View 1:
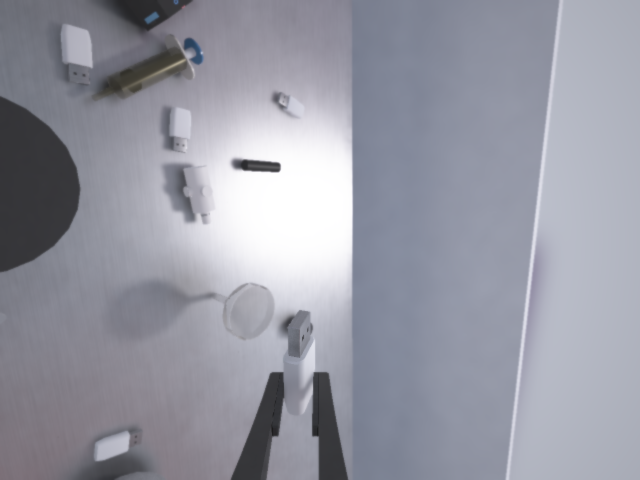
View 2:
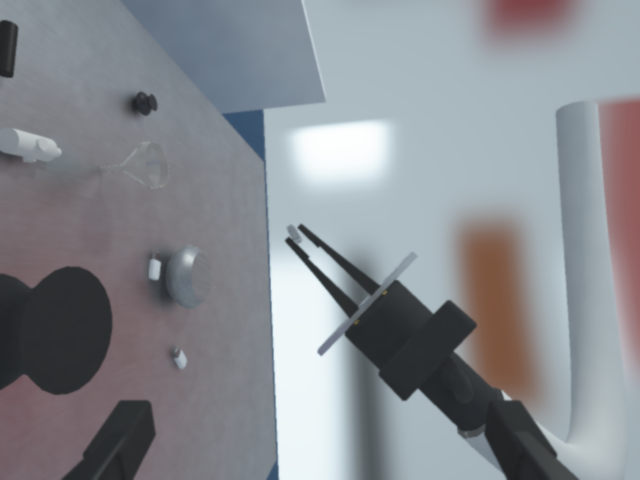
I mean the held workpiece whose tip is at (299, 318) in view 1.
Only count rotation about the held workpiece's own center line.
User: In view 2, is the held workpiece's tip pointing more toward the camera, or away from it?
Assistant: toward
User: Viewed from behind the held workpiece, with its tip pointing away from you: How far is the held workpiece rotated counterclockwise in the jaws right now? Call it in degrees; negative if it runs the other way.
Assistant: +16
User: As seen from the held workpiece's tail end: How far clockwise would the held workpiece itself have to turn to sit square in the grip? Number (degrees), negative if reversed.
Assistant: +16
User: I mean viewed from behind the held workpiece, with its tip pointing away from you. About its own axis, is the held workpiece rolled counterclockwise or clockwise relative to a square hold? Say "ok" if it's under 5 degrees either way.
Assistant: counterclockwise
